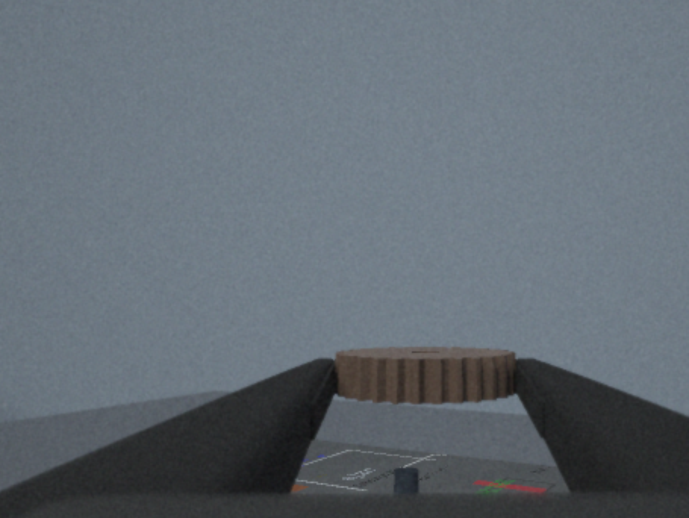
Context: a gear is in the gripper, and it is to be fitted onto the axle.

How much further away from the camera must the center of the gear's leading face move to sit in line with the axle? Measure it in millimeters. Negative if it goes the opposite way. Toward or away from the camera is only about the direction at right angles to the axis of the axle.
2
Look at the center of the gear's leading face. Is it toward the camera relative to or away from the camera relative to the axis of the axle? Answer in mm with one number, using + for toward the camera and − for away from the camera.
2
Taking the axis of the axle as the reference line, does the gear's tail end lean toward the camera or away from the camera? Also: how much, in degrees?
0.0 deg
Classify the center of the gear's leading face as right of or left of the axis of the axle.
Right
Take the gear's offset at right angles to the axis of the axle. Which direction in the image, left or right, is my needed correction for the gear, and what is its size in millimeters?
Left, 5 mm
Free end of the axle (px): (406, 470)
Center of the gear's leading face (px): (425, 391)
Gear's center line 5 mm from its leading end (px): (425, 370)
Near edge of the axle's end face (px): (406, 473)
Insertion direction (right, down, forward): [0.00, 0.99, -0.16]
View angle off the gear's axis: 83.0 deg
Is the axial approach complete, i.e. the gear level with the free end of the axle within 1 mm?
No
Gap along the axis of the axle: 19 mm
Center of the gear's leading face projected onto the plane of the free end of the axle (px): (425, 472)
